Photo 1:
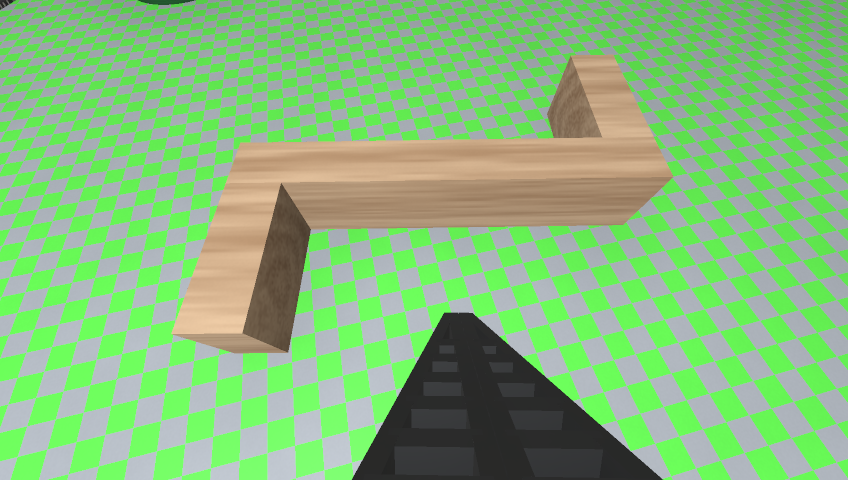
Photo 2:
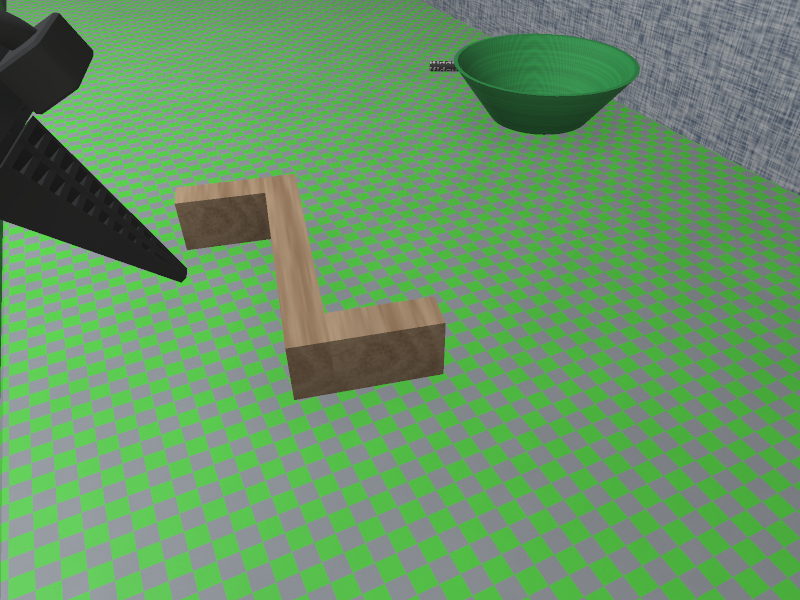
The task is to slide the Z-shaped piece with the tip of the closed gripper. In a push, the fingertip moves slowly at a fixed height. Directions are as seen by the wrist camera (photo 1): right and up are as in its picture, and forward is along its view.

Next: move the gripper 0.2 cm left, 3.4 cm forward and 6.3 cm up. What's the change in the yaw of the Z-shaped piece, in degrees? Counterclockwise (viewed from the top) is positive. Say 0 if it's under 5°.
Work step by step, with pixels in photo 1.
The push goes from (458, 318) to (445, 154).
In photo 1, it goes mostly up.
The center of mass is at (445, 186). Projected to the push's height, it's at (446, 175).
The push's line passes through the center of mass.
Pushing up, through the center of mass, slides it with almost no turn.
Answer: 0
